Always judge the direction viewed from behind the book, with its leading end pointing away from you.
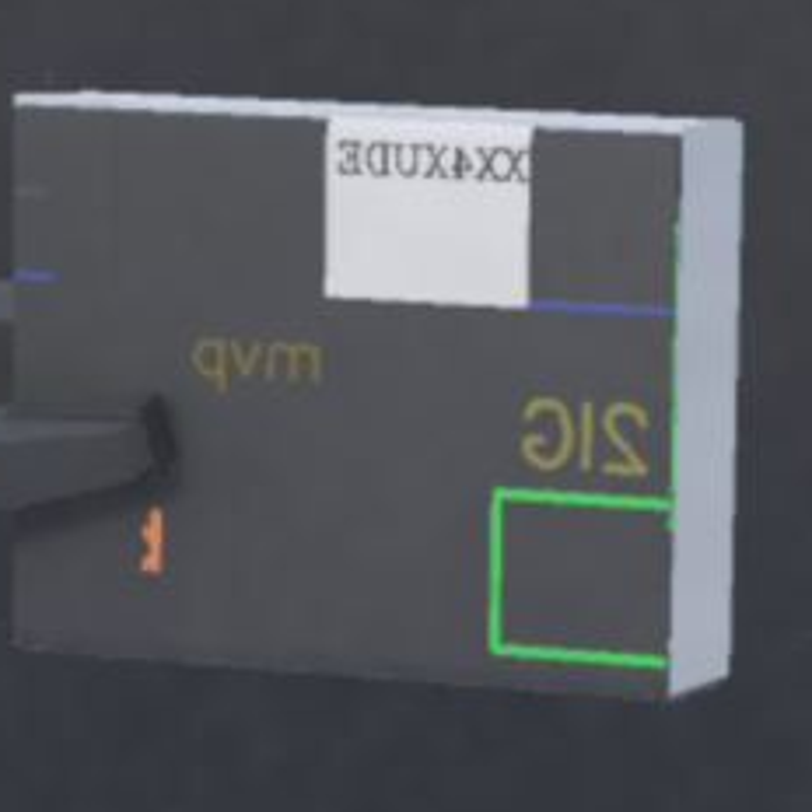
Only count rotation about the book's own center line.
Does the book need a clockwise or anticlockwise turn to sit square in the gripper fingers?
Clockwise
